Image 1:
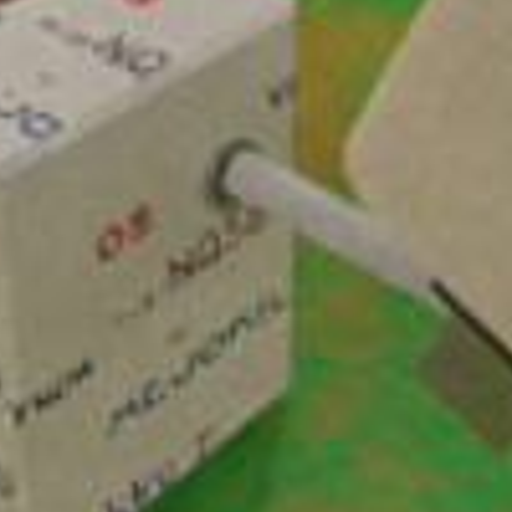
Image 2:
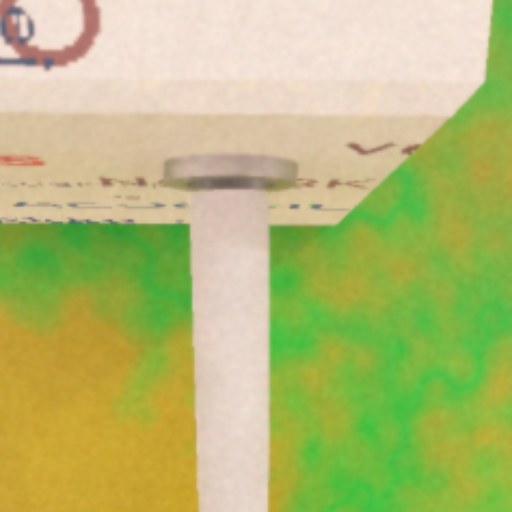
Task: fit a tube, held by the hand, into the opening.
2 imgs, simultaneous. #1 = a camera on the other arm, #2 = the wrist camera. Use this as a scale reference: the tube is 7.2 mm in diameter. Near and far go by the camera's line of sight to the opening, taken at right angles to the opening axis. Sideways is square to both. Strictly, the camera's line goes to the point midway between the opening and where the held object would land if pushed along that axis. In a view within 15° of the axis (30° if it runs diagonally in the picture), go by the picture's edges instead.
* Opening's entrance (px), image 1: (235, 178)
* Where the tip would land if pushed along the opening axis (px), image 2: (229, 182)

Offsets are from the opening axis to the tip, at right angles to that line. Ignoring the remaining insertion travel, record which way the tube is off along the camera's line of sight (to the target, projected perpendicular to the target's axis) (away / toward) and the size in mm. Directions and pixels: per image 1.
Toward, 1 mm
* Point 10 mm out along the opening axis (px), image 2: (230, 306)
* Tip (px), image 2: (229, 192)

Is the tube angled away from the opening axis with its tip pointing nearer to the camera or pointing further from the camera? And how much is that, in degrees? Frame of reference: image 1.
2° nearer

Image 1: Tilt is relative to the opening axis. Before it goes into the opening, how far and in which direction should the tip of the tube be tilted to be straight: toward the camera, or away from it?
2° away from the camera
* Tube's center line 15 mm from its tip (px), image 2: (231, 372)
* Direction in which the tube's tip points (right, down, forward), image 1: [-0.80, -0.34, 0.49]
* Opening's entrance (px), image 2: (230, 185)
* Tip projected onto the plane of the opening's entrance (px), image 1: (235, 169)
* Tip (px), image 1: (239, 171)
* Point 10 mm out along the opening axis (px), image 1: (284, 203)
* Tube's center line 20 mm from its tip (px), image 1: (340, 227)
